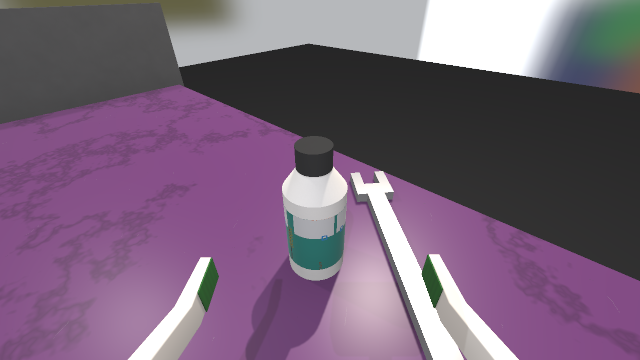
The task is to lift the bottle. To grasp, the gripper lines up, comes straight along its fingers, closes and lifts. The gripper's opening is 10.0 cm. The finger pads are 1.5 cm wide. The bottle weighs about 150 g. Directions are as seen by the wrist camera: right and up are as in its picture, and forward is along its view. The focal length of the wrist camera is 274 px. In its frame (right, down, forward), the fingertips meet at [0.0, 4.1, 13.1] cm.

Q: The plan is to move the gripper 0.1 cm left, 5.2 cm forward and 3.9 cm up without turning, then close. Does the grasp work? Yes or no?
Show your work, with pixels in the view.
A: Open fingertips: [244, 184] and [393, 182]
Their height above the table: 10.5 cm
Way in: clear.
Between the pads: nothing. They close 0.8 cm short of it.
Answer: No
